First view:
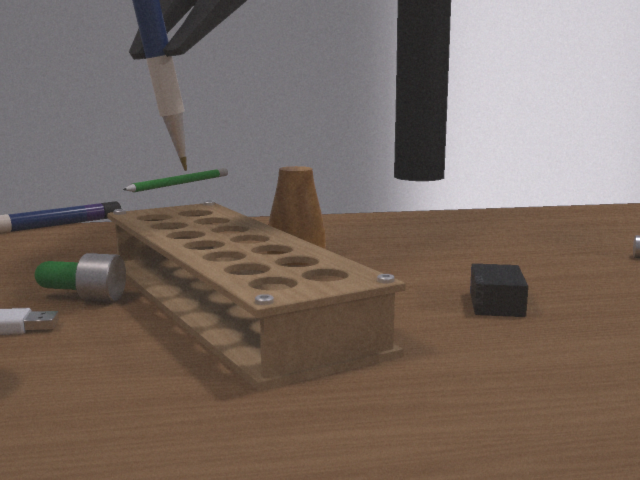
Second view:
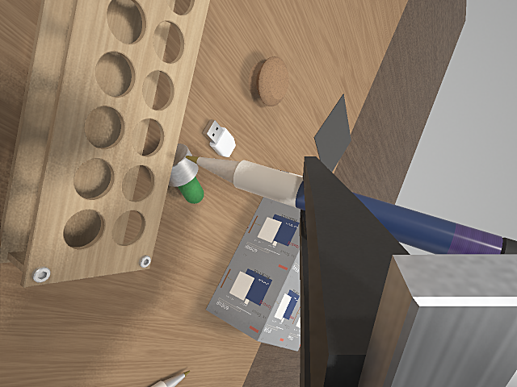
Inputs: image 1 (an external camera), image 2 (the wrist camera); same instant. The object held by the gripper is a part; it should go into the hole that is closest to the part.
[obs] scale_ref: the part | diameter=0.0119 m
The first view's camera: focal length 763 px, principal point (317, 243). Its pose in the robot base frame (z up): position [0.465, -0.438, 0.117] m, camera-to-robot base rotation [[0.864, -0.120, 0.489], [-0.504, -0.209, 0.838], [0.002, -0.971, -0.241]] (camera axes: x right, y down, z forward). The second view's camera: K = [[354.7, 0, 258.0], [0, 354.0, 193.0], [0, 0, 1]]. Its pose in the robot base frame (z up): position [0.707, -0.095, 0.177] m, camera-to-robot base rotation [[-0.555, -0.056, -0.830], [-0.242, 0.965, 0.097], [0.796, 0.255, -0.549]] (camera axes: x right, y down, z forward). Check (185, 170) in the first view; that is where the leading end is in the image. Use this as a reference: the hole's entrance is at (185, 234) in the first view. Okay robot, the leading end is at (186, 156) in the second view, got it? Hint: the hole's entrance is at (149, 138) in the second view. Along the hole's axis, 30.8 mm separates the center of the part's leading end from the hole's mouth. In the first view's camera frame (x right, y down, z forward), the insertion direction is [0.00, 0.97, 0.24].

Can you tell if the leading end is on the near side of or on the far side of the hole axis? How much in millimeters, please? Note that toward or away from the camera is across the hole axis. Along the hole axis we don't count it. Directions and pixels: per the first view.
Far side, 4.4 mm

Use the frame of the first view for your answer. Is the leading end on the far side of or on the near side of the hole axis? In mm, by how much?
Far side, 4.4 mm

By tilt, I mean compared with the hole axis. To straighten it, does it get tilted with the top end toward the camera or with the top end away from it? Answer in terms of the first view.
Top away

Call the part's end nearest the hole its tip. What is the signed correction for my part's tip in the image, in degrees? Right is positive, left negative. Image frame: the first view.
-11°

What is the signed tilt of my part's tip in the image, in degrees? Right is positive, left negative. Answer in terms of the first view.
11°

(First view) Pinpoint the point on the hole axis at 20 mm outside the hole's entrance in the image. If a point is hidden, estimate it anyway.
(184, 194)

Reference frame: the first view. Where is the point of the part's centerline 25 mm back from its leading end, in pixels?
(173, 120)

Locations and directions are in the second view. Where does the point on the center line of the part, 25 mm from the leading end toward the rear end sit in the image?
(234, 172)

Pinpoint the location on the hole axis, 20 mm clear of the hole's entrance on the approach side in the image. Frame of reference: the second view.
(176, 145)

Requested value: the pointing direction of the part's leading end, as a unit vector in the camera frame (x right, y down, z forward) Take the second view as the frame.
[-0.88, -0.29, 0.38]

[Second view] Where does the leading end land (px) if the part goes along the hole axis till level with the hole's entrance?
(143, 144)

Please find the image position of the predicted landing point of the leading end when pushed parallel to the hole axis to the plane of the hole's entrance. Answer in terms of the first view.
(188, 232)

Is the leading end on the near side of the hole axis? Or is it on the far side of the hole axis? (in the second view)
Near side

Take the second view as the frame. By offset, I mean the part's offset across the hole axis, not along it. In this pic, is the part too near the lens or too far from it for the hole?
Too near
